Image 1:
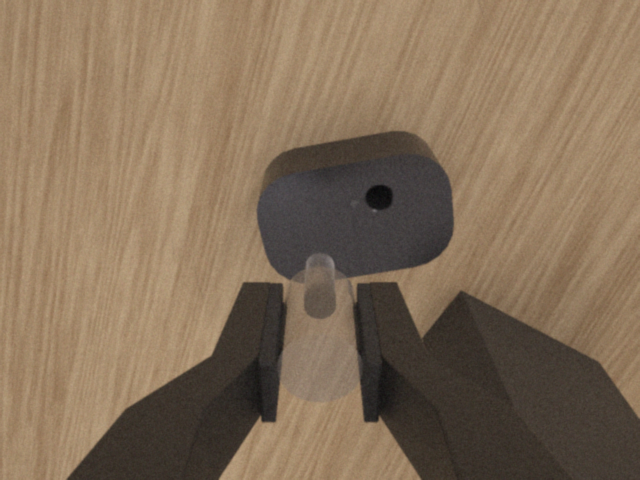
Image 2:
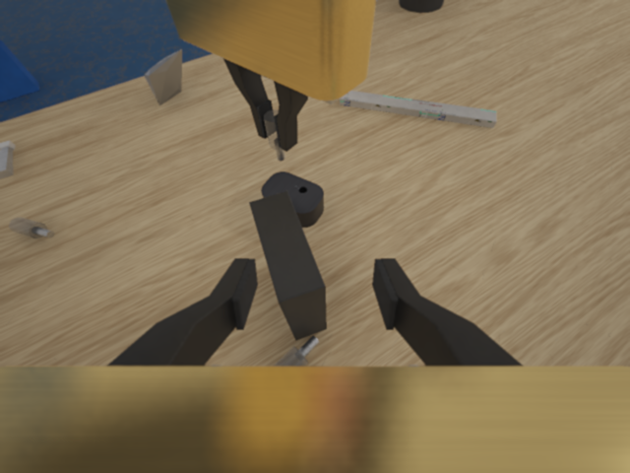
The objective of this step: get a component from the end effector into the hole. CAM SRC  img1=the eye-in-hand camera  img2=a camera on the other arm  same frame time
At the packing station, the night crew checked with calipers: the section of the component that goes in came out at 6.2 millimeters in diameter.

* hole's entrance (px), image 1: [379, 198]
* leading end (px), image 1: [320, 265]
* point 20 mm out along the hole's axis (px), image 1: [389, 232]
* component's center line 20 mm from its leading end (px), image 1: [320, 315]
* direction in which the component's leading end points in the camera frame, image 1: [0.00, -0.43, 0.91]
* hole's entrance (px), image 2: [302, 189]
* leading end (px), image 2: [281, 158]
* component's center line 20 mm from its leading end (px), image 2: [277, 136]
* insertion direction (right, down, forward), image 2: [0.04, 0.53, 0.85]
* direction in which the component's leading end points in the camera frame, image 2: [0.03, 0.56, 0.83]
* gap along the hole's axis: 28.1 mm
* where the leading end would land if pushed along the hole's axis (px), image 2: [285, 183]
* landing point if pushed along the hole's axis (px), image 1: [318, 212]
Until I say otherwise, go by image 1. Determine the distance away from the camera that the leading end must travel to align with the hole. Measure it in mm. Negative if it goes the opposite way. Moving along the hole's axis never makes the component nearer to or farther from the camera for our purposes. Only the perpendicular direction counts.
-1.1
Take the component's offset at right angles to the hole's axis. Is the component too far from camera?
Yes
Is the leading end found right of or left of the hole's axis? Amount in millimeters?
16.4 mm left
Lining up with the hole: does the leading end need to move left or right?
right
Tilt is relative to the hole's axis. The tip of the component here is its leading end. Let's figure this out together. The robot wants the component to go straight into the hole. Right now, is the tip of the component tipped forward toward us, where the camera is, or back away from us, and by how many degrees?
Back away from us, 2 degrees.
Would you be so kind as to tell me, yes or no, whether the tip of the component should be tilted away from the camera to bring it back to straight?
No
